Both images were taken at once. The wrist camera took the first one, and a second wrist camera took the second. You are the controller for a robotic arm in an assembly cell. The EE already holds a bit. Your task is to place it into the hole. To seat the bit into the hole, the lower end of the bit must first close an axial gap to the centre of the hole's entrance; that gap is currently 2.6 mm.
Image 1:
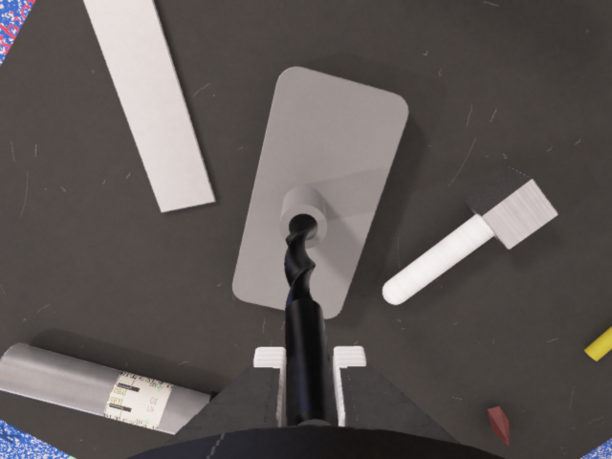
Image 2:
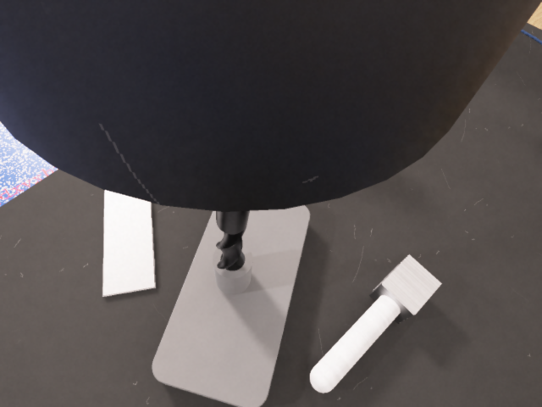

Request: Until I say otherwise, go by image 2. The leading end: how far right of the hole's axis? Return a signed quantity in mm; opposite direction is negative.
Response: -2
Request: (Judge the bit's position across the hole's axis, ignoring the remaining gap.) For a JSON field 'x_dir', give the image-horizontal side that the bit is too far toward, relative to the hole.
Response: left
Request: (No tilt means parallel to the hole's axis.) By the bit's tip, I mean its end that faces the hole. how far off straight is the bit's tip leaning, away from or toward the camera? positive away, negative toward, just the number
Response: +4°
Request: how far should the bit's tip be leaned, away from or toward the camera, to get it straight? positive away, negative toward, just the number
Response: -4°
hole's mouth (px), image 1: (303, 227)
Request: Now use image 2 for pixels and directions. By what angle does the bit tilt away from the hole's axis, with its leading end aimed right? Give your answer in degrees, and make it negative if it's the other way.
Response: -3
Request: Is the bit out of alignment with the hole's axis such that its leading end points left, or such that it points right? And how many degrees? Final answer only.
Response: left, 3°
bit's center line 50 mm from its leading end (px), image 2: (232, 220)
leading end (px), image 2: (227, 261)
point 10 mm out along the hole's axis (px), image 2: (232, 251)
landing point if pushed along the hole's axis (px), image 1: (297, 232)
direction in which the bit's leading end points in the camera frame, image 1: [-0.05, -0.44, 0.90]
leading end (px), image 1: (297, 235)
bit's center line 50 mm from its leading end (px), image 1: (303, 313)
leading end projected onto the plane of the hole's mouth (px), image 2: (227, 263)
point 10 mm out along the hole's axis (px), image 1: (303, 237)
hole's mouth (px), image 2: (232, 259)
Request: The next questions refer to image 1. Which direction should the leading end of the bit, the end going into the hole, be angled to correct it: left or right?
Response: right
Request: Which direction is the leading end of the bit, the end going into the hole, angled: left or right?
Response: left
